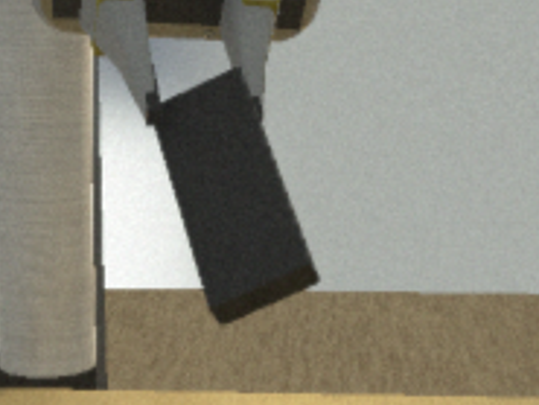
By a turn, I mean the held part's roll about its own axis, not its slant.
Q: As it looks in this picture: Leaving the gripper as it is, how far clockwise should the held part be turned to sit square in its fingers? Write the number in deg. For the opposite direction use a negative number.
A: 31.0

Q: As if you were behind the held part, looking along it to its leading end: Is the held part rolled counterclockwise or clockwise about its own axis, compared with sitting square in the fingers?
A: Clockwise

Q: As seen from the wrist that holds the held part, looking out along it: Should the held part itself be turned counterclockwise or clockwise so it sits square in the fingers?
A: Counterclockwise

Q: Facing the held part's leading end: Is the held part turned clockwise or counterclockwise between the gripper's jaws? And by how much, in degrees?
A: 31.0° counterclockwise
